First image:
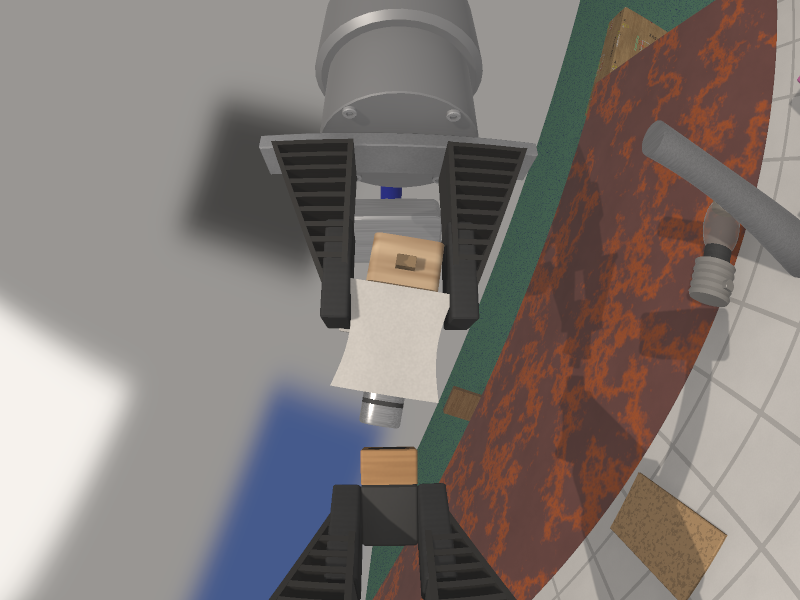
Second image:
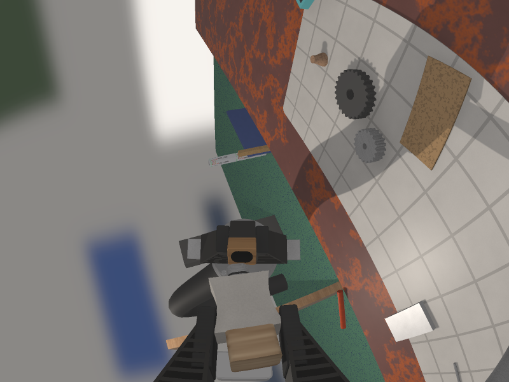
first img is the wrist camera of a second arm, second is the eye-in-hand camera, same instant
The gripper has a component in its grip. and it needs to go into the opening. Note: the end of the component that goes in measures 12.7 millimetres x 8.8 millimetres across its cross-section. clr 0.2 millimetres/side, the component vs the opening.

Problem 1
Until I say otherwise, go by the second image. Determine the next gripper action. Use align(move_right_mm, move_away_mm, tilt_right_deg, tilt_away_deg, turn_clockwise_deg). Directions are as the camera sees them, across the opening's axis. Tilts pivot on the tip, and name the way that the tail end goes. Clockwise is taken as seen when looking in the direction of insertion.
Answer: align(2.7, -2.3, -10, -5, 1)
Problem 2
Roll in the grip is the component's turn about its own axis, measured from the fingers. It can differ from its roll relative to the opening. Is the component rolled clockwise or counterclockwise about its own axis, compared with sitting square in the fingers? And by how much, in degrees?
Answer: Clockwise, 0.5°
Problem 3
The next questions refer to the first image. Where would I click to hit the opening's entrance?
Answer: (388, 448)
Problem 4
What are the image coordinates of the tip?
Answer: (379, 424)
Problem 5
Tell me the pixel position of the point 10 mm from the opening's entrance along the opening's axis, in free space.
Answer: (388, 416)
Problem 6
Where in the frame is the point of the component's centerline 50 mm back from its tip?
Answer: (404, 267)
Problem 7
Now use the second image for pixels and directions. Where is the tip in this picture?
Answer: (236, 268)
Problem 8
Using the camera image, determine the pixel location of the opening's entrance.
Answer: (241, 257)
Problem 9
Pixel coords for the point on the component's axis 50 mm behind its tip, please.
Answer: (252, 348)
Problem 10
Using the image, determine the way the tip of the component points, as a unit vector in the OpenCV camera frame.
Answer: [-0.17, -0.54, 0.82]
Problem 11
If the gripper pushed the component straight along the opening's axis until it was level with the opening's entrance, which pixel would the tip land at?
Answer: (237, 259)
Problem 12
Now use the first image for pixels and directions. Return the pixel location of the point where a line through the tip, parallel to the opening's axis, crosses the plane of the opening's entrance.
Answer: (379, 448)
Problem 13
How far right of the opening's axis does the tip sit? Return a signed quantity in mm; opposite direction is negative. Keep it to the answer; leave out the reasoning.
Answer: -3
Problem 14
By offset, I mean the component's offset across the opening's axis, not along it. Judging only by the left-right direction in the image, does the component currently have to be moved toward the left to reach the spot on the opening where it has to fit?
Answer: No
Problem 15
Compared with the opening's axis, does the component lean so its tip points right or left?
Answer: Left
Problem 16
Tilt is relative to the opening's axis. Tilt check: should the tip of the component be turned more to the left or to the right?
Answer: right
